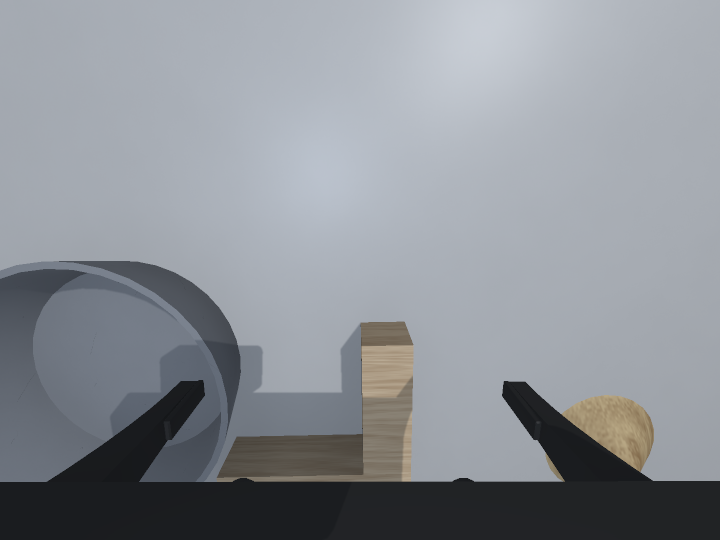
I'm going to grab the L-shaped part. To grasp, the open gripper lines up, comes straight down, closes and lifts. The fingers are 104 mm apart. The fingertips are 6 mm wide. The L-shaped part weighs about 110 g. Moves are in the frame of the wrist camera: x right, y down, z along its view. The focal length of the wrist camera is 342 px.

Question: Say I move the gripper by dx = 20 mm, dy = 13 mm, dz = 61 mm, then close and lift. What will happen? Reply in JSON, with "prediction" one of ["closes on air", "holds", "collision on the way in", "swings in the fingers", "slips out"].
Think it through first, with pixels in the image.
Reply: Open fingertips: (295, 372) and (491, 373)
Their height above the table: 37 mm
Way in: clear.
Between the pads: nothing. They close 3 mm short of it.
Answer: {"prediction": "closes on air"}
